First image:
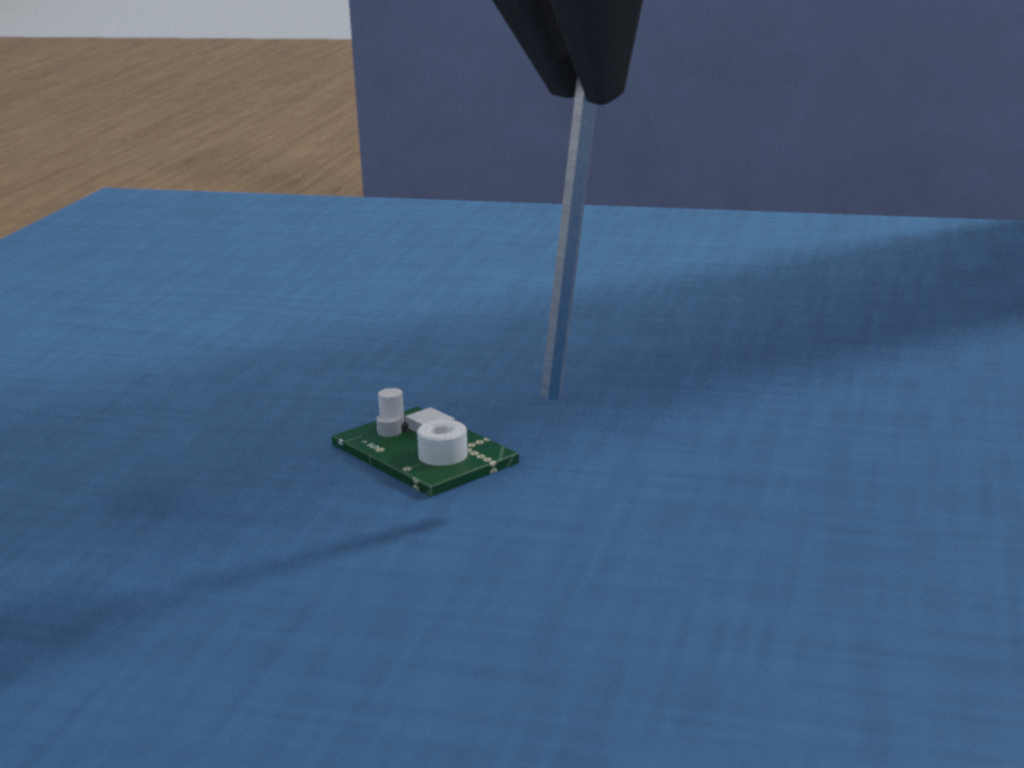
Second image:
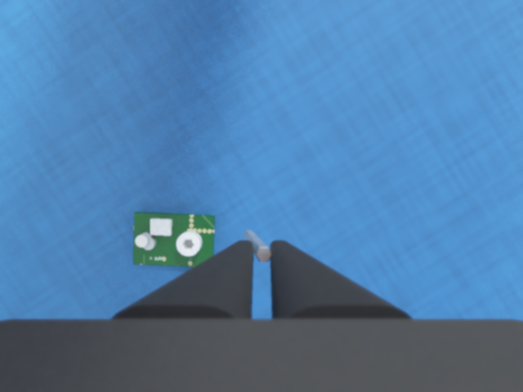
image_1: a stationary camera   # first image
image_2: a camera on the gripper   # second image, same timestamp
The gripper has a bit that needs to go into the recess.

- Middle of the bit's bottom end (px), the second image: (248, 234)
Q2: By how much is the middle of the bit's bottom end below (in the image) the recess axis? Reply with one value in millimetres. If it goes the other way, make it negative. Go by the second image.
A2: -6.8
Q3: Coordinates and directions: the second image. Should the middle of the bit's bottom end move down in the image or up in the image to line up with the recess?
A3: Down
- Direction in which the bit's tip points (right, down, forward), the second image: [-0.08, 0.01, 1.00]
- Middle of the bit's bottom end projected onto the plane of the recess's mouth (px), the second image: (250, 229)
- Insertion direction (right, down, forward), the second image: [0.02, -0.08, 1.00]
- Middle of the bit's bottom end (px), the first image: (550, 396)
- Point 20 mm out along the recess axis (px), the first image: (436, 342)
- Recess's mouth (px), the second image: (188, 244)
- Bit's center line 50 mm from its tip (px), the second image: (257, 246)
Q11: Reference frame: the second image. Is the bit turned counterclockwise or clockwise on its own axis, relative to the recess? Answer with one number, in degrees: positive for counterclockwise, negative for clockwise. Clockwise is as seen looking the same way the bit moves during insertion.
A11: 2.2
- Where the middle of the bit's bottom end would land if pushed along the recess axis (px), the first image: (552, 455)
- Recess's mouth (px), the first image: (441, 428)
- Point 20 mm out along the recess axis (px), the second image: (178, 253)
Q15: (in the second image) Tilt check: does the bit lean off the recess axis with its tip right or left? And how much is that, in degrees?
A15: Left, 6.2 deg
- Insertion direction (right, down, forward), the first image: [0.04, 0.93, 0.37]
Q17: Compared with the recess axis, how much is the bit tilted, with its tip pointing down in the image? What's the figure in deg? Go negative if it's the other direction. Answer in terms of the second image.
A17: 4.9
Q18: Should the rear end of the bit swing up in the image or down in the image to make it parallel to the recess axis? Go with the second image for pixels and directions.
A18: Down
